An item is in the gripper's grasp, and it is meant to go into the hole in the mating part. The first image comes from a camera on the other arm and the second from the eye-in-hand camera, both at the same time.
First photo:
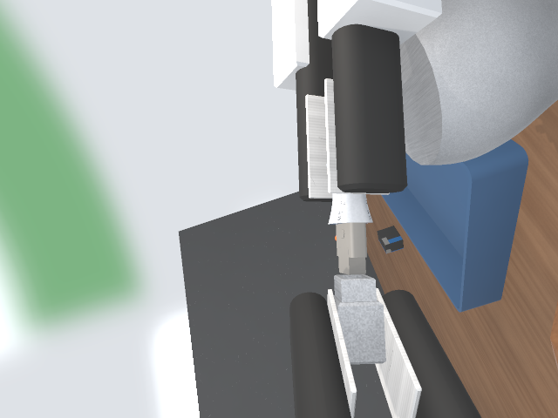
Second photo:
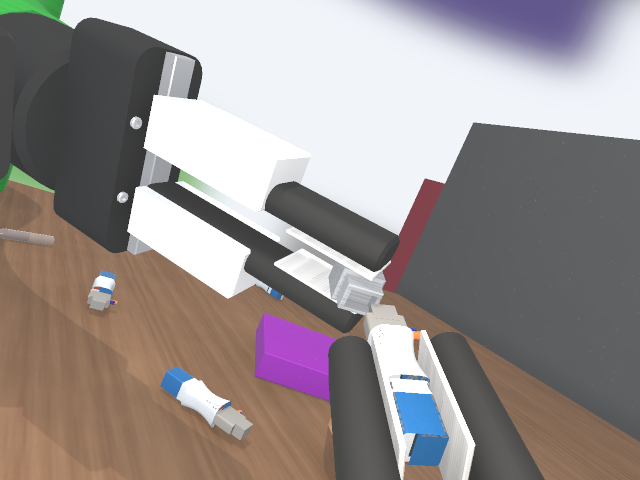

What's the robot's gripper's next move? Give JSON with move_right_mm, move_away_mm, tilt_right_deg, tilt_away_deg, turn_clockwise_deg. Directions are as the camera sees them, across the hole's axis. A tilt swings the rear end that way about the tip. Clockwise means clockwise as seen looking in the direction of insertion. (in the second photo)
{"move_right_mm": -5.7, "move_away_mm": -5.6, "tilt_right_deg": 0, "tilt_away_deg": 0, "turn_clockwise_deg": 13}
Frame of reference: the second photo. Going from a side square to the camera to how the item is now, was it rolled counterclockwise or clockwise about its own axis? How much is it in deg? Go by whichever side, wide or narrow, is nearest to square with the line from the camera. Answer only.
clockwise, 25°
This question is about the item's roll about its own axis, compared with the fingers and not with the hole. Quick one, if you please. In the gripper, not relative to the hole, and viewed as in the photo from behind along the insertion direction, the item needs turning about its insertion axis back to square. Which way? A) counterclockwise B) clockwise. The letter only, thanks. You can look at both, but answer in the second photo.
A
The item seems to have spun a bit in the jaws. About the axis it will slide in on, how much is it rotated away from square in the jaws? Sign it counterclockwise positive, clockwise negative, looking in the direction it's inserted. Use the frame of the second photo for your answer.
-9°
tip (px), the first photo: (352, 273)
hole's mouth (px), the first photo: (353, 276)
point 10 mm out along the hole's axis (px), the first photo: (352, 244)
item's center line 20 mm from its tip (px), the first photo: (349, 213)
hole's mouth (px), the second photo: (360, 301)
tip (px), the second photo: (380, 311)
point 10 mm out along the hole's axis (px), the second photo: (364, 319)
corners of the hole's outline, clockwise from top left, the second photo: (351, 289), (377, 297), (369, 313), (343, 306)
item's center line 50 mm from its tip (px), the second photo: (417, 434)
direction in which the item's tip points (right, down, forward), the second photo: [-0.04, -0.42, 0.91]
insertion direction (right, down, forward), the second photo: [-0.04, -0.42, 0.91]
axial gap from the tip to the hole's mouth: 0.1 mm
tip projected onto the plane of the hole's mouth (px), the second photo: (380, 310)
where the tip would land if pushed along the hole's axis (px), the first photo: (352, 273)
